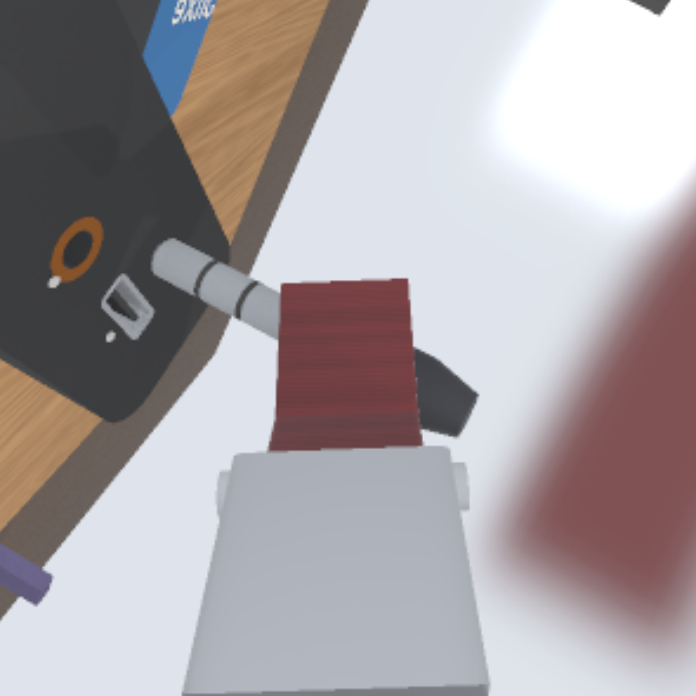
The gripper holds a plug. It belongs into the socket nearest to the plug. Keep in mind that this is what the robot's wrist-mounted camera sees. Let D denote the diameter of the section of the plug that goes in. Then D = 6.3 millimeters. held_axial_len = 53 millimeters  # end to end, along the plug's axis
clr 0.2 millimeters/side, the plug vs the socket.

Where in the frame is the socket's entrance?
(77, 249)
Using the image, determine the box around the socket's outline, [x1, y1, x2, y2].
[62, 230, 92, 268]
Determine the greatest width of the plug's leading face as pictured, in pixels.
28 px
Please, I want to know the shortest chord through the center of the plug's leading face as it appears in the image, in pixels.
14 px
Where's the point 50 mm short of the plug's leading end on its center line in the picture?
(448, 405)
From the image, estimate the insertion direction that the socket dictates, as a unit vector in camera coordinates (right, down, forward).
[-0.88, -0.40, 0.26]
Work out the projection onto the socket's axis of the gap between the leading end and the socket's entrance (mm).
12.1 mm
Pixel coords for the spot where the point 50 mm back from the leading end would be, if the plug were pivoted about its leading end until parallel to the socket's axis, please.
(452, 399)
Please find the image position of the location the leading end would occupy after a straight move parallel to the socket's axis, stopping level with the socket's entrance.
(99, 224)
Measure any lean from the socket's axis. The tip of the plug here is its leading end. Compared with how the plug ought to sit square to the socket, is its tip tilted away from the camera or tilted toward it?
Away from the camera
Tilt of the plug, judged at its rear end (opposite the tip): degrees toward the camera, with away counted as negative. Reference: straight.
2°
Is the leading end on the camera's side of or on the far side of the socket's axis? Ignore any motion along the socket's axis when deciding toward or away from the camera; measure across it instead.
Far side
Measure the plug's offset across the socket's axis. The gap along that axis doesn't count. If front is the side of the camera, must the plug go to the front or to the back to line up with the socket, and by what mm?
To the front, 1.8 mm.
